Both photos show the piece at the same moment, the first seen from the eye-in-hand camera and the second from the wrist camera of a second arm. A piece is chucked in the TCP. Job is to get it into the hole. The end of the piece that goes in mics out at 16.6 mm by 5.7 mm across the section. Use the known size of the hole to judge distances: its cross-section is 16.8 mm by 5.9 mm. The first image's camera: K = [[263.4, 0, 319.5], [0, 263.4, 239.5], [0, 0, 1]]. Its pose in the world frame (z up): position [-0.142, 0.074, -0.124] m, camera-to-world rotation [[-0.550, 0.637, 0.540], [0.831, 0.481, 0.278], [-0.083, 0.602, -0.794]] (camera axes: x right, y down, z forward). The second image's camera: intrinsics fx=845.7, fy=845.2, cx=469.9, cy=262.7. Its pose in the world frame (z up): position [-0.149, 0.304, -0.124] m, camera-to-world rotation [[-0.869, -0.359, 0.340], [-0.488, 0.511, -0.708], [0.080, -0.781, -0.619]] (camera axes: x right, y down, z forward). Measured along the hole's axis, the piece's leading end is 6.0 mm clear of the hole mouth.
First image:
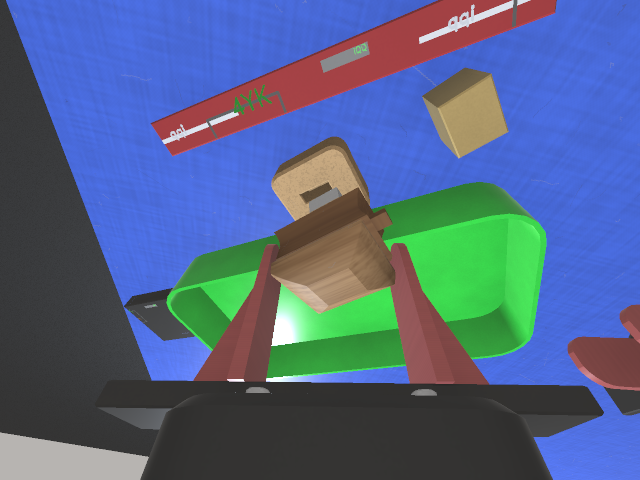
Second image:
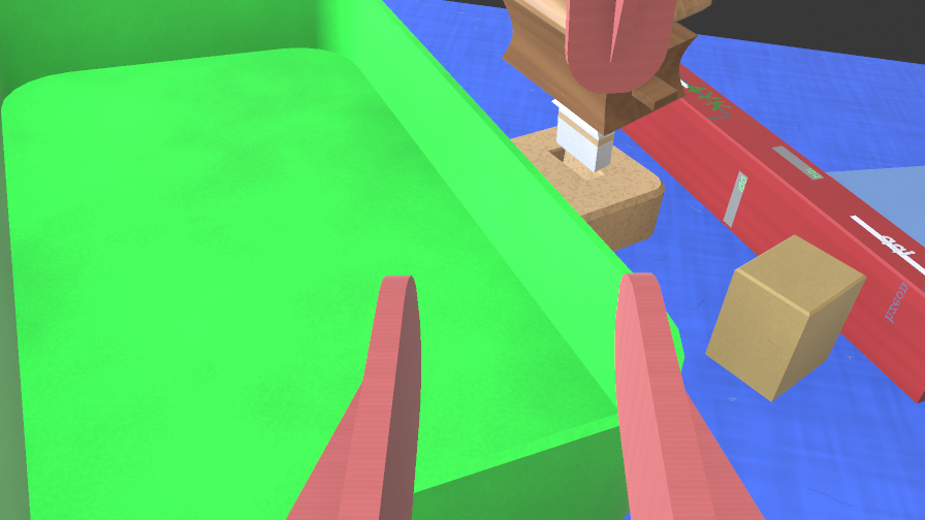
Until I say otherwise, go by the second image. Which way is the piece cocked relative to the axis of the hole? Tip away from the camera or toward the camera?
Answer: away
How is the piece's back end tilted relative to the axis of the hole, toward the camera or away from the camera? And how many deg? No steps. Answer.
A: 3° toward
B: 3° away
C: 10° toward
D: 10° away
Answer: C
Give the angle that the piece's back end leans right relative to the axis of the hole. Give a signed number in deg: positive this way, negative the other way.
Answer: -4
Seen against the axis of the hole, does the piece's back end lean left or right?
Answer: left
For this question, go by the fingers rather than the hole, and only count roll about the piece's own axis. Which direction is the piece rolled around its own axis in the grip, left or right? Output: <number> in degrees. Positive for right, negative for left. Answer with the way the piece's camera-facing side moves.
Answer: 29
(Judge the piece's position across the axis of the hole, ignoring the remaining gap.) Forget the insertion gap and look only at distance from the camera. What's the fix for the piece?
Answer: Move it away from the camera.
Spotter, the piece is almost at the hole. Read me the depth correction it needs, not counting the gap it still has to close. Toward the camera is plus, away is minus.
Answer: -5 mm
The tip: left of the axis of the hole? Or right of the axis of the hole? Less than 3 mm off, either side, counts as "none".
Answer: none
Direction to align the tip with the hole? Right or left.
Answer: left
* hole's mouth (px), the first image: (316, 192)
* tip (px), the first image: (325, 198)
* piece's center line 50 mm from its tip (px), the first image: (335, 272)
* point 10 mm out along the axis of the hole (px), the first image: (314, 201)
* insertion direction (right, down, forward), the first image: [0.08, -0.60, 0.79]
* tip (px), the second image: (582, 154)
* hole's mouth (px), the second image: (576, 162)
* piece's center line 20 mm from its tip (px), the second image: (588, 95)
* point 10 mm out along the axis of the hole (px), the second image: (581, 132)
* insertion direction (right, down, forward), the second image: [-0.08, 0.78, 0.62]
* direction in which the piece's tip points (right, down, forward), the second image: [0.02, 0.68, 0.73]
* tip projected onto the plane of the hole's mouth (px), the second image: (579, 171)
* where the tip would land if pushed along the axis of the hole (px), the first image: (326, 192)
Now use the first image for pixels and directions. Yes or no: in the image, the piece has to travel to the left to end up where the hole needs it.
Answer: Yes
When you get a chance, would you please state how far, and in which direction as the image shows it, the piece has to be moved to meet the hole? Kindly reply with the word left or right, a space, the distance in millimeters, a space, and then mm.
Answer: left 5 mm
